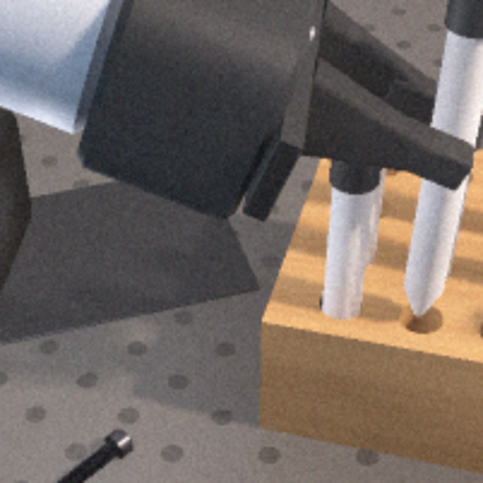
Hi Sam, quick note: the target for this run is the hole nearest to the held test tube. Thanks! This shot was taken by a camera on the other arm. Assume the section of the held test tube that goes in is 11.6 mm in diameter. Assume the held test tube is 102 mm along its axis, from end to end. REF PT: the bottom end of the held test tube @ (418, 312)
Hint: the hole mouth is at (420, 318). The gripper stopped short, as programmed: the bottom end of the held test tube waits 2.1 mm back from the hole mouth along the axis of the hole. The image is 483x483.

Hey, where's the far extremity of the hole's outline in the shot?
(423, 302)
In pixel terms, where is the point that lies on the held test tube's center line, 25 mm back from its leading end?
(431, 248)
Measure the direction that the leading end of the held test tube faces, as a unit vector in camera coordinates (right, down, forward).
[0.01, 0.63, 0.77]
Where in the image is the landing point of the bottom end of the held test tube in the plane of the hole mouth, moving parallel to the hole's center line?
(417, 317)
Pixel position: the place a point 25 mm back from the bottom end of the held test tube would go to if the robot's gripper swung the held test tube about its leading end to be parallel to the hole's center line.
(430, 248)
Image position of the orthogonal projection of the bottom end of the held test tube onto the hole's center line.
(421, 312)
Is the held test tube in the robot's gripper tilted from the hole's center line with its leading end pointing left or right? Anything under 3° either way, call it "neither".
neither
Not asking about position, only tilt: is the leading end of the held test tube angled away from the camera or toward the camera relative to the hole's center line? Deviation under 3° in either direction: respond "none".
none
